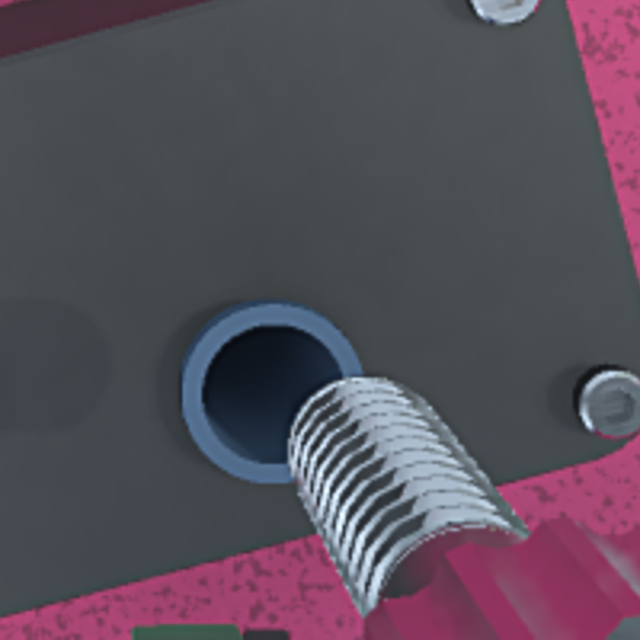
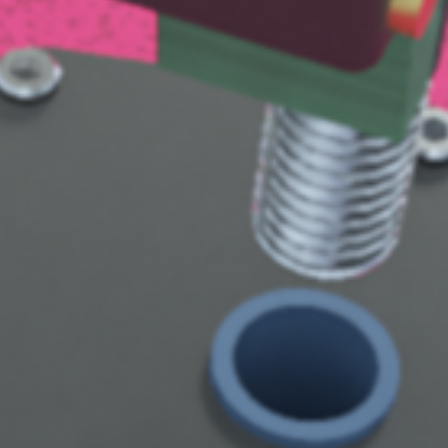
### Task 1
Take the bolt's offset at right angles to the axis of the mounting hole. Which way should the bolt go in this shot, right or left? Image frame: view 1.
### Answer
It should go left.
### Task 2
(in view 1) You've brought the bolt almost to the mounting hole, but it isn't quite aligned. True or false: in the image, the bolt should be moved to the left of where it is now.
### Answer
True
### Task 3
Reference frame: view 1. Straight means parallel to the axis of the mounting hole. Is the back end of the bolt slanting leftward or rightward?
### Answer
It slants leftward.
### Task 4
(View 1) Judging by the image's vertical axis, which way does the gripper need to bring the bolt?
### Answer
Down
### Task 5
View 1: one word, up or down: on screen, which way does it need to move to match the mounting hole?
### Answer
down
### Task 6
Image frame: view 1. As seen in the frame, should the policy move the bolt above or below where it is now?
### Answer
Below
